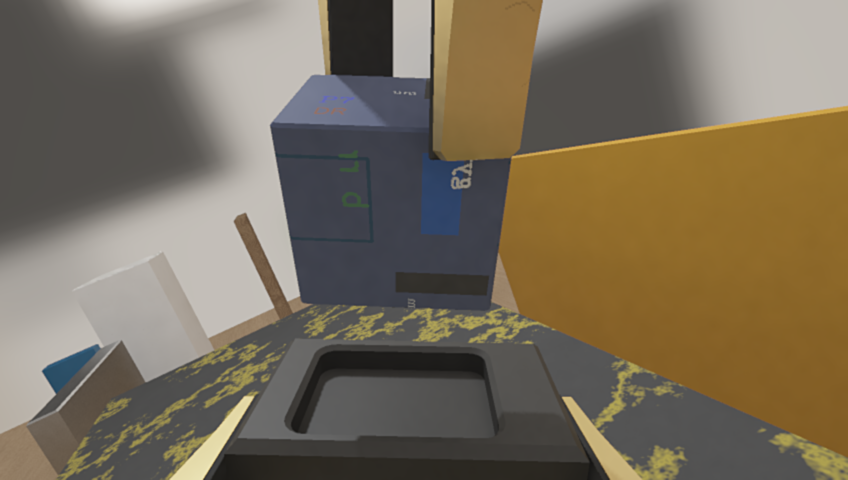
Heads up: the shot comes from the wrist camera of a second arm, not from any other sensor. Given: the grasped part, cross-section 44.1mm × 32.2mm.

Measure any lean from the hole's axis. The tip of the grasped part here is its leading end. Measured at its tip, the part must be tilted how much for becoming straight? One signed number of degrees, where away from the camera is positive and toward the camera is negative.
-19°
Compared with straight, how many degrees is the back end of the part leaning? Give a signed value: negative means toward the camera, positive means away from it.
-19°
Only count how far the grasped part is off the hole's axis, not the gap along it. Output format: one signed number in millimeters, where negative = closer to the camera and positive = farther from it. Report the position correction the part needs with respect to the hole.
-2.6
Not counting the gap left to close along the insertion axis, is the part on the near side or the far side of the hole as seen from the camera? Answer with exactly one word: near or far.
far
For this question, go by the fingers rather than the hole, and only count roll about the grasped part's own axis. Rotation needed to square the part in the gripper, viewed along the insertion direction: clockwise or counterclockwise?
Counterclockwise
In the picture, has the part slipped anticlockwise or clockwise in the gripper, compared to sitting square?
clockwise
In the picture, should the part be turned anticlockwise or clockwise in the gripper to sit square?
anticlockwise
